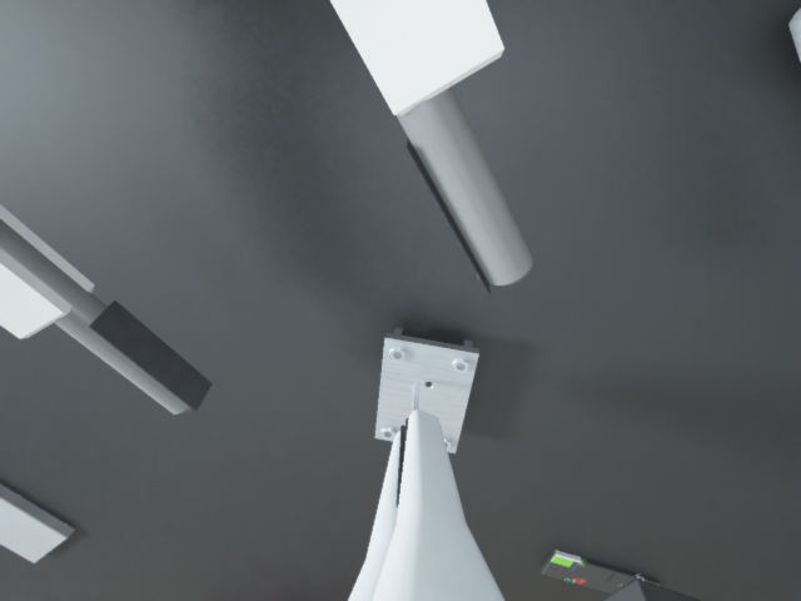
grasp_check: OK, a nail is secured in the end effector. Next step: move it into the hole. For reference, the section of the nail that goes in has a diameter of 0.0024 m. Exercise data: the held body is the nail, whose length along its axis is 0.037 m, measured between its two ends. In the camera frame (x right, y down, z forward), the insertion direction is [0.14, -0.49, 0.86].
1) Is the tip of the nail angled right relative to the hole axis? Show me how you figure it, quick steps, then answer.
Tip at [416, 380]
10 mm back along its center line: [415, 399]
If it were straight, that would be at [412, 398]
The difference has a component of 3.3 px right
At about 2.84 px/mm, that's 3.3 / 2.84 = 1.2 mm
Its tail end leans asin(1.2 / 10) = 7° that way, so its tip points left
So: no
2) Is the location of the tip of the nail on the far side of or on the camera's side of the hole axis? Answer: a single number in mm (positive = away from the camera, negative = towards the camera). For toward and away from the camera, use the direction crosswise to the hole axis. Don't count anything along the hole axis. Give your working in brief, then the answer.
Tip at [416, 380], hole at [428, 385]
Gap along the axis ≈ 1.5 mm
Pushed straight in, it lands at [416, 378]
Its miss has a component of 4.7 px towards the camera
Scale that way ≈ 2.06 px/mm
Offset = 4.7 / 2.06 = 2.3 mm
So: -2.3
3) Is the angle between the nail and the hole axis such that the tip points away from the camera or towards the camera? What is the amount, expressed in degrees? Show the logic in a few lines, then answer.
Tip at [416, 380]
10 mm back along its center line: [415, 399]
If it were straight, that would be at [412, 398]
The difference has a component of 0.4 px away from the camera
At about 2.13 px/mm, that's 0.4 / 2.13 = 0.2 mm
Its tail end leans asin(0.2 / 10) = 1° that way, so its tip points towards the camera
So: 1 degree towards
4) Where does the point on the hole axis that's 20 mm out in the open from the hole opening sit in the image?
[422, 423]
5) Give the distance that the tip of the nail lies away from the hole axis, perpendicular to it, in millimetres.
5.5
